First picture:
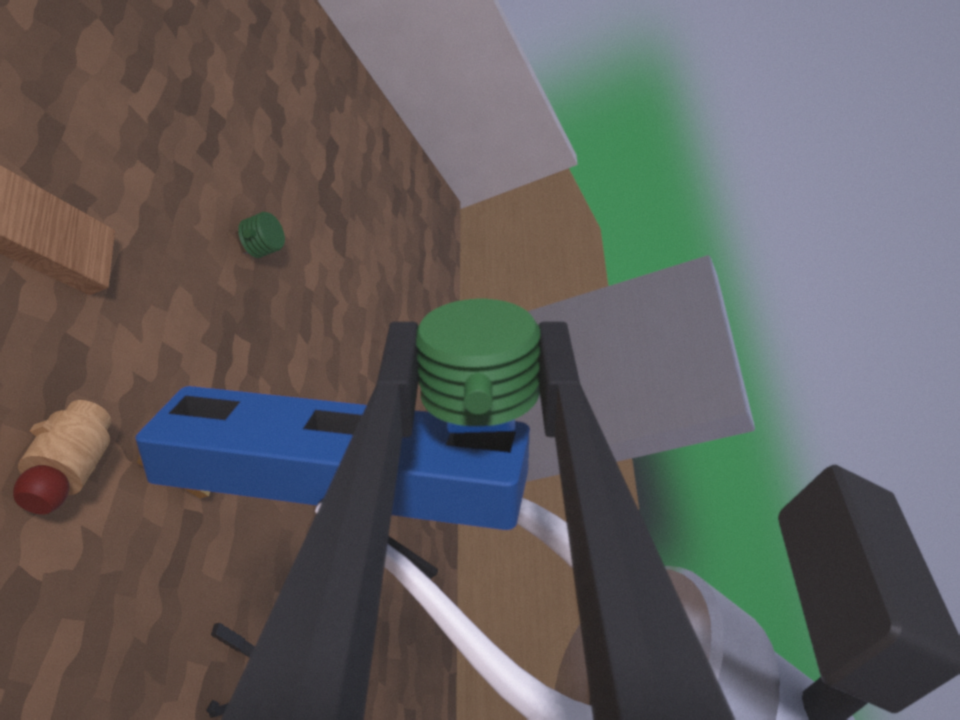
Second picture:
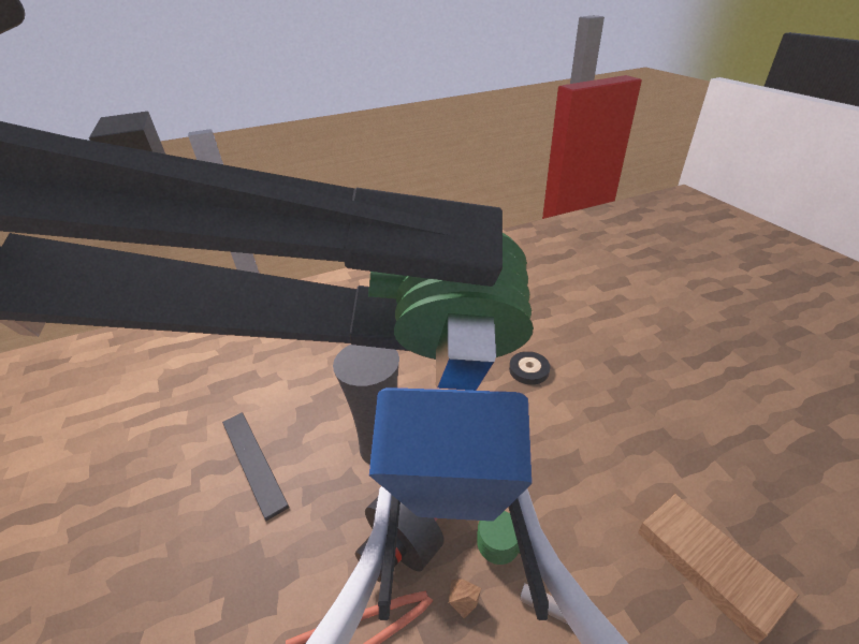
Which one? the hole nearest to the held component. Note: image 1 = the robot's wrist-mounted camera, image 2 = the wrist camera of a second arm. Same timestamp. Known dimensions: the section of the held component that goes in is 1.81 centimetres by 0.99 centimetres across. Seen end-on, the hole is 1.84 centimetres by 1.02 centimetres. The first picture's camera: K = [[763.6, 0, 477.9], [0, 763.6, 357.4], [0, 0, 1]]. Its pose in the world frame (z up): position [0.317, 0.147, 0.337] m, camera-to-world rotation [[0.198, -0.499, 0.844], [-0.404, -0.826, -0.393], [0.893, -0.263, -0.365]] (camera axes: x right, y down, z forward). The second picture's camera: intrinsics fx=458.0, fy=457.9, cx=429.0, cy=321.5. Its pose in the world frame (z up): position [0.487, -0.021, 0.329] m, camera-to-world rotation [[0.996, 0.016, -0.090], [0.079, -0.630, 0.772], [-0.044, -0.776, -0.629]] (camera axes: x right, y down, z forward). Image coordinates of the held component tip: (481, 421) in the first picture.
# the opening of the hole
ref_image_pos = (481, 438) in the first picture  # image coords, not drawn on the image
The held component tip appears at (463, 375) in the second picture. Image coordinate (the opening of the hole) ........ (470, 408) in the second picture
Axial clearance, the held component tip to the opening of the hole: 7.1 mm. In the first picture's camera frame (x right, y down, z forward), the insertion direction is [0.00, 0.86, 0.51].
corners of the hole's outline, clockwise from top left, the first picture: (453, 424), (516, 431), (510, 453), (445, 445)
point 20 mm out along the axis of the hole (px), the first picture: (481, 378)
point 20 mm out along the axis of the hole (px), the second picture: (471, 324)
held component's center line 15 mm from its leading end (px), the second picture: (462, 316)
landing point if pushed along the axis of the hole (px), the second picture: (462, 407)
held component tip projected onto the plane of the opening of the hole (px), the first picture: (481, 442)
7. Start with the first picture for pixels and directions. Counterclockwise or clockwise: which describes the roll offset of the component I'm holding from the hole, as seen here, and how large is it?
Counterclockwise, 11°.
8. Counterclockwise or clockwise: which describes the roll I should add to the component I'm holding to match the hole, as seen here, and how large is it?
Clockwise, 11°.
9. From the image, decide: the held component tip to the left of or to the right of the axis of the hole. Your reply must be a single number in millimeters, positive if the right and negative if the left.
+0.1
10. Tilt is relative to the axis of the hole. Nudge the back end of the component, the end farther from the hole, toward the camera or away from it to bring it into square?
Away from it
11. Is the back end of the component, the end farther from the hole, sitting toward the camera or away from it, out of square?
Toward the camera
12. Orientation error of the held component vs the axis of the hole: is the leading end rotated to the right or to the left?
right
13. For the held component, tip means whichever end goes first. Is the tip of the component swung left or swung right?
It's swung right.
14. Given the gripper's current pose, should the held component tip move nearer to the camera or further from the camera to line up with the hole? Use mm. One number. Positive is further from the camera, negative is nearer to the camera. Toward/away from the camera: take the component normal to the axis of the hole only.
+1.7
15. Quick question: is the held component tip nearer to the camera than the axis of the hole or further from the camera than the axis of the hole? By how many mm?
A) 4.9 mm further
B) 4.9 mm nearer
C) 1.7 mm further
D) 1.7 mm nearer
D
